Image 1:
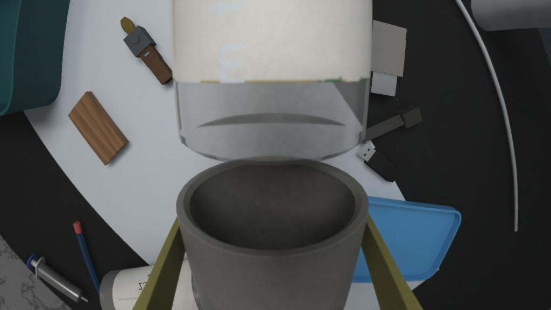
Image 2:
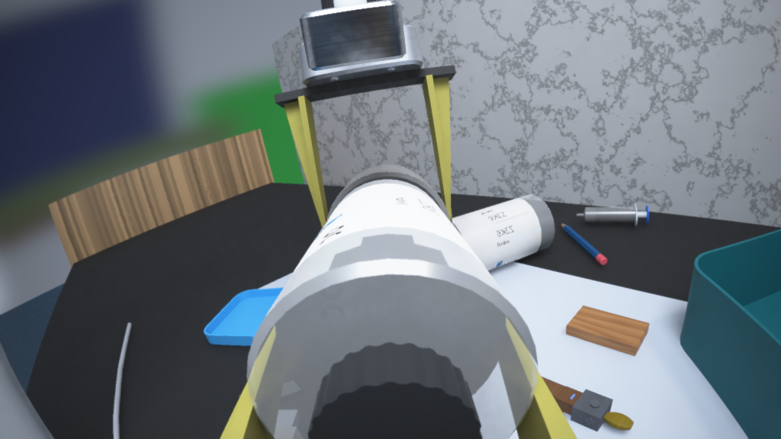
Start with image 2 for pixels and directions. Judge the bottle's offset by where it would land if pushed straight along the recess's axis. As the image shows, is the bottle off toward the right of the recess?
No

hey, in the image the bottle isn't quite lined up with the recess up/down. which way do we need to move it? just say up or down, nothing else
down

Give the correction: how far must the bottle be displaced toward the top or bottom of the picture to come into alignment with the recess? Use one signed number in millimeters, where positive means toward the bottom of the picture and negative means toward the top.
+5 mm
